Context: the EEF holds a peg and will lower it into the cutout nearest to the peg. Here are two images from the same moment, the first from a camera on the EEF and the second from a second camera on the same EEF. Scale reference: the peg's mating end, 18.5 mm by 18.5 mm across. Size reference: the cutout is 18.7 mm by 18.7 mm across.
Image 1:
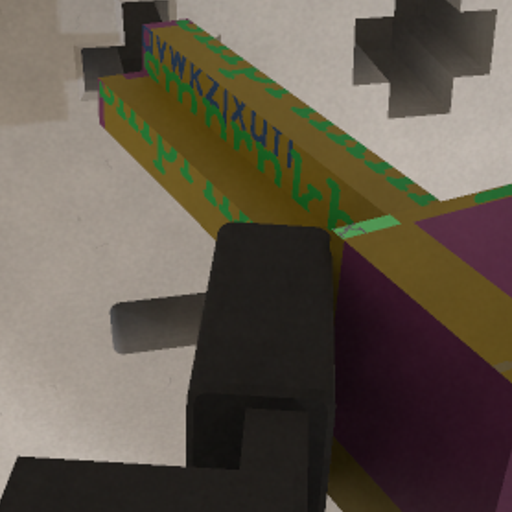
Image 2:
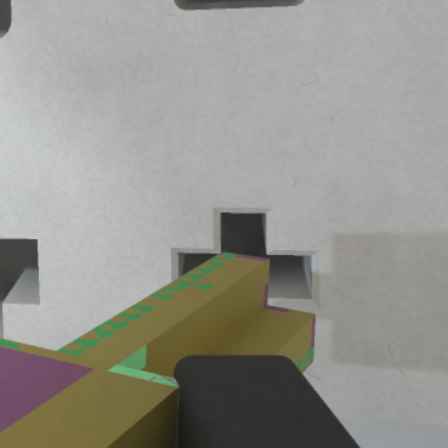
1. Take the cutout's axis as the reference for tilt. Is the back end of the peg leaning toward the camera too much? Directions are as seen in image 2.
Yes
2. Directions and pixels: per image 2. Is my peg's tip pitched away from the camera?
Yes.
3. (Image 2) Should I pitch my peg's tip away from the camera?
No.
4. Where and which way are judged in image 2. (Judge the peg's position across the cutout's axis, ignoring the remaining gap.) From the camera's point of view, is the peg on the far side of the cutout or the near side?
The far side
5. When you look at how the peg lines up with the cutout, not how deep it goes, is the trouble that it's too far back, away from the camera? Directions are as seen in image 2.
Yes
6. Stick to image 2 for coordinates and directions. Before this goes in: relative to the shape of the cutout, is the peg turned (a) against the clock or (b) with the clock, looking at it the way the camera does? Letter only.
b
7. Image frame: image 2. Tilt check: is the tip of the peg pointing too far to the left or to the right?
right
